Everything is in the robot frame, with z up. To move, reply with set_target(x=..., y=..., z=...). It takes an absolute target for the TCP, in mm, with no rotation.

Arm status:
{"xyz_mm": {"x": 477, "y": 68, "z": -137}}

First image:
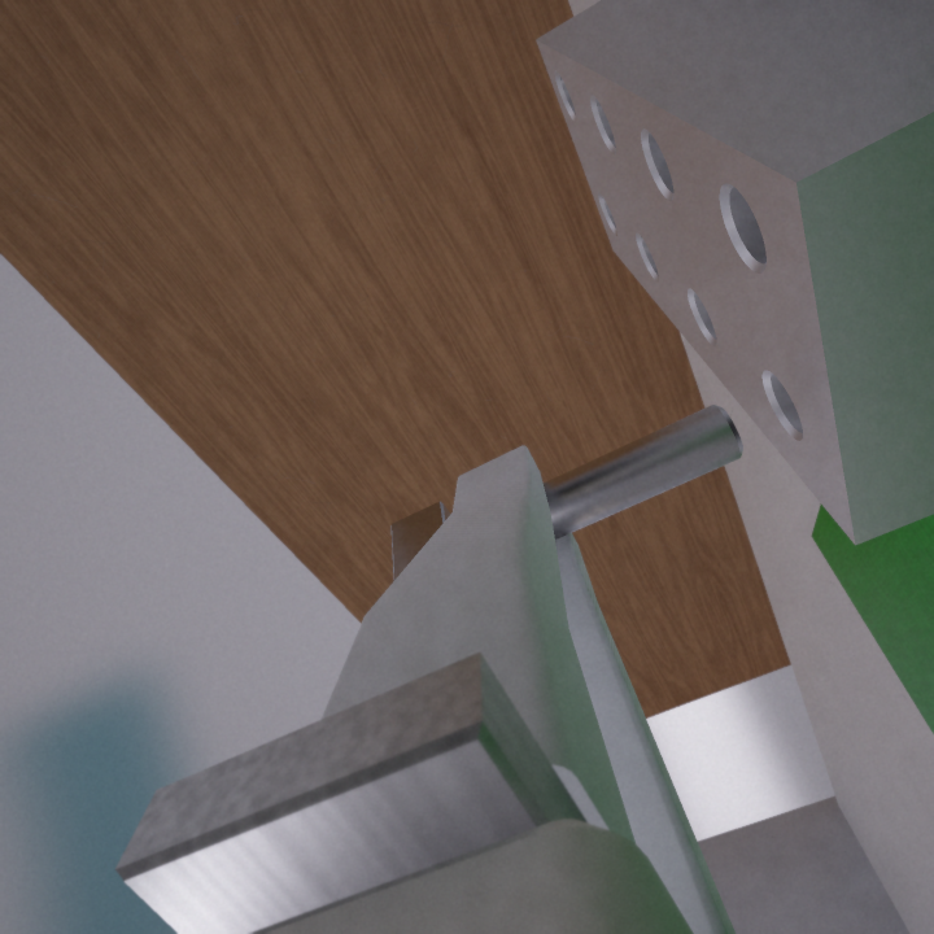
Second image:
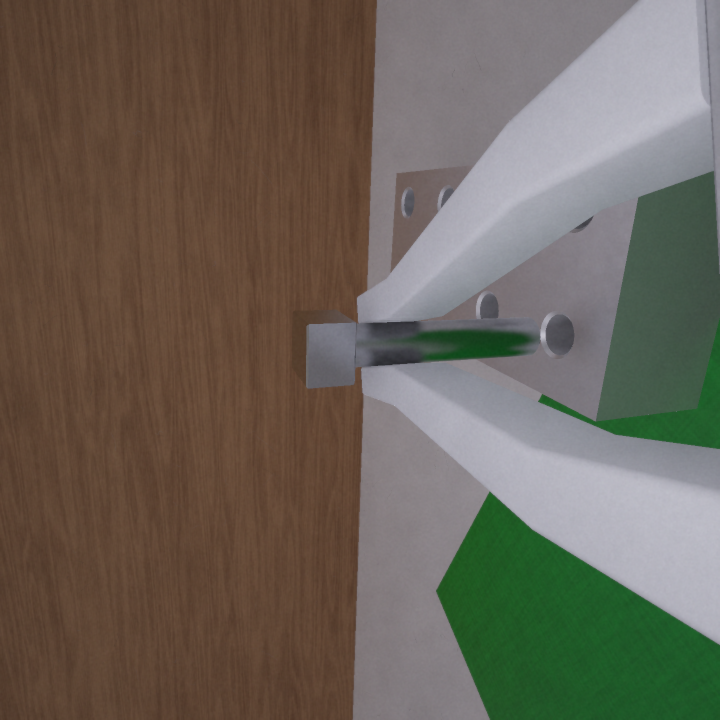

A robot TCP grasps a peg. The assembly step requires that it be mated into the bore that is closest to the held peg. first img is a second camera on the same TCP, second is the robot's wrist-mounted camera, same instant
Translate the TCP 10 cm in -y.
set_target(x=477, y=-32, z=-137)
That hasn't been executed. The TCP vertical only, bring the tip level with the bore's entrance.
set_target(x=477, y=68, z=-148)
